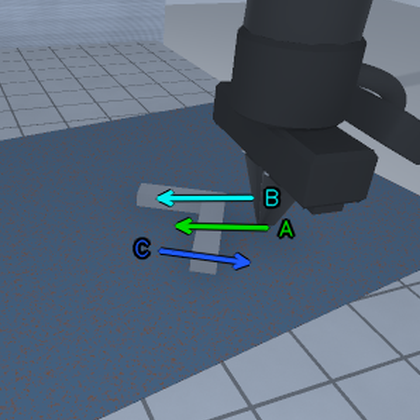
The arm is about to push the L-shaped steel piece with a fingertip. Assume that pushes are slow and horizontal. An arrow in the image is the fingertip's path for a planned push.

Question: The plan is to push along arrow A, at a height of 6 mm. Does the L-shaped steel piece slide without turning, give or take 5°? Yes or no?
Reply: No
